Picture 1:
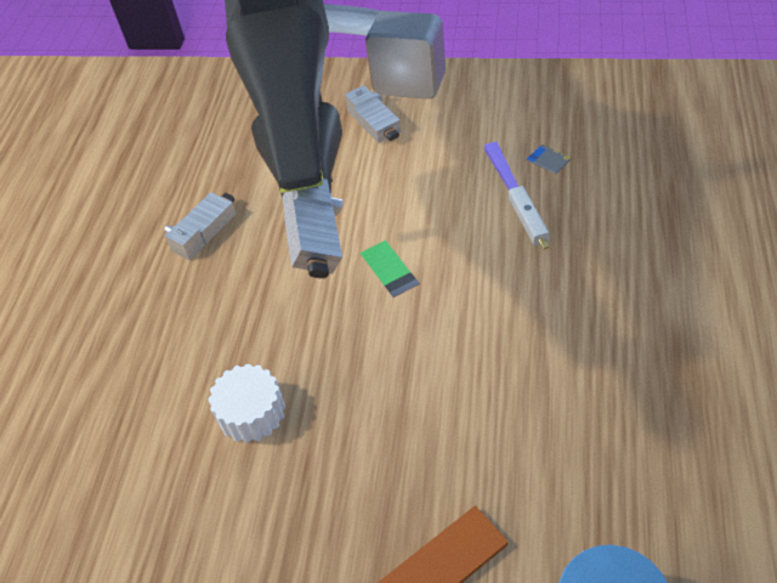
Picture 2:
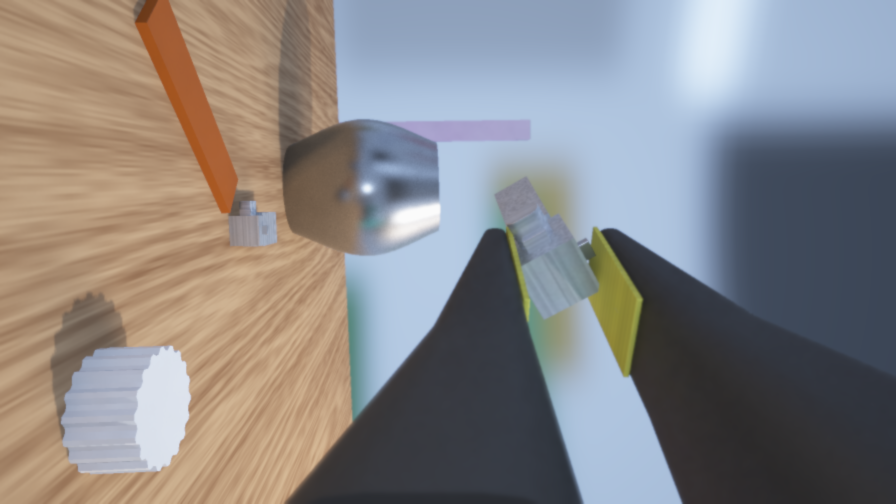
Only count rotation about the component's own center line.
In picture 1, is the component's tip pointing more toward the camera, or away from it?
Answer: Toward
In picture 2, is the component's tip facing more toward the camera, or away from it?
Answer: Away
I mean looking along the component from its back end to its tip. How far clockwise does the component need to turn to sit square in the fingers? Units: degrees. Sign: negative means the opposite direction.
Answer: 31
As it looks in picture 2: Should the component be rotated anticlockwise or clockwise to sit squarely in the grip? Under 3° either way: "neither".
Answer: Clockwise
